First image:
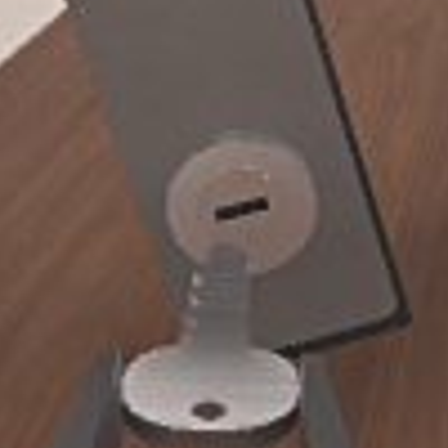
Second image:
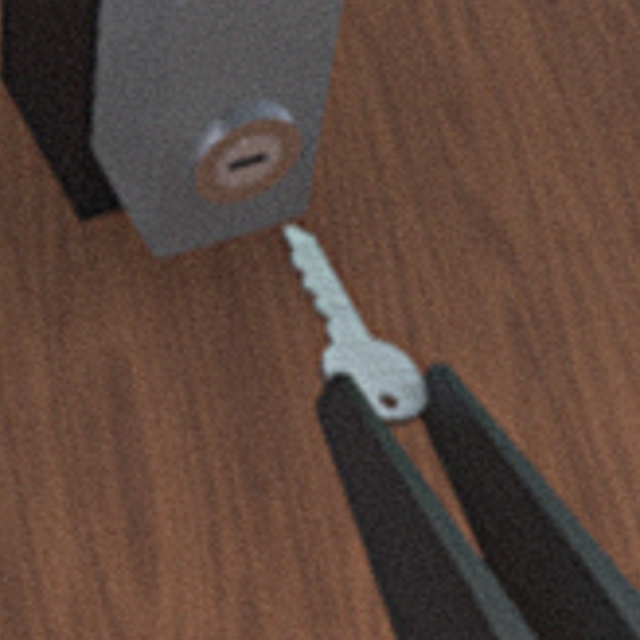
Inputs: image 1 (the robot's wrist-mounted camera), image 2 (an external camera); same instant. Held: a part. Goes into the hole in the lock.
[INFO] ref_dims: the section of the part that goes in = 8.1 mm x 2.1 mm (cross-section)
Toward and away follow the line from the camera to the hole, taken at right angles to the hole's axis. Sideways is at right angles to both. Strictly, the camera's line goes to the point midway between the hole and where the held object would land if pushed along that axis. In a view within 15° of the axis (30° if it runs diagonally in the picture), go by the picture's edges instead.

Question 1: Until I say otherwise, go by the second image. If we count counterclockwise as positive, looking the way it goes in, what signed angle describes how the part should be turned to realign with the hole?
17.0°

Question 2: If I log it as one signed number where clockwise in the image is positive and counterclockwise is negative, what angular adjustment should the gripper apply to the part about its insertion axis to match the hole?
-17.0°

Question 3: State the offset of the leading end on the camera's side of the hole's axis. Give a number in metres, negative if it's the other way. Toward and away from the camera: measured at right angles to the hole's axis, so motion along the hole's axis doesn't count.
0.0046

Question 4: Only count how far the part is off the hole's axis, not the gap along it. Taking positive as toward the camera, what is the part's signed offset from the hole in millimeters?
+4.6 mm
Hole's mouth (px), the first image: (241, 209)
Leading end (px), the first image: (220, 251)
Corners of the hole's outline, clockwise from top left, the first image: (213, 209), (265, 195), (269, 208), (218, 223)
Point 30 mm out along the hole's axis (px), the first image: (247, 292)
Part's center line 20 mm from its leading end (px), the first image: (216, 316)
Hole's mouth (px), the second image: (248, 161)
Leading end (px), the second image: (287, 230)
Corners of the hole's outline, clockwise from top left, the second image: (229, 163), (267, 151), (266, 160), (228, 171)
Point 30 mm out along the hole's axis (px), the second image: (313, 267)
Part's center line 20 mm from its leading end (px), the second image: (328, 305)
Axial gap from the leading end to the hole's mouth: 0.0224 m
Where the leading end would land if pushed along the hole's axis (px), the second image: (238, 151)
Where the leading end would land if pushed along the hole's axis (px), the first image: (219, 192)

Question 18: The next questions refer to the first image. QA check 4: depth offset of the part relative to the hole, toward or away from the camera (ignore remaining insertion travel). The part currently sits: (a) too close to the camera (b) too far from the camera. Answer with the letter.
a

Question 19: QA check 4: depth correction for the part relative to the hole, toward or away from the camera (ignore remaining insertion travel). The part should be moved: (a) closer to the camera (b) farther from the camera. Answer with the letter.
b

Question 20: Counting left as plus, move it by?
-3.4 mm

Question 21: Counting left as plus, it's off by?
3.4 mm

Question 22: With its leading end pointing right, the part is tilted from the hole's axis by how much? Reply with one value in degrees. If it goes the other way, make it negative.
2.2

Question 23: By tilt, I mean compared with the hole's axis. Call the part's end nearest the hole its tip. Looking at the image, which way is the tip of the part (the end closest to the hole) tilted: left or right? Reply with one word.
right
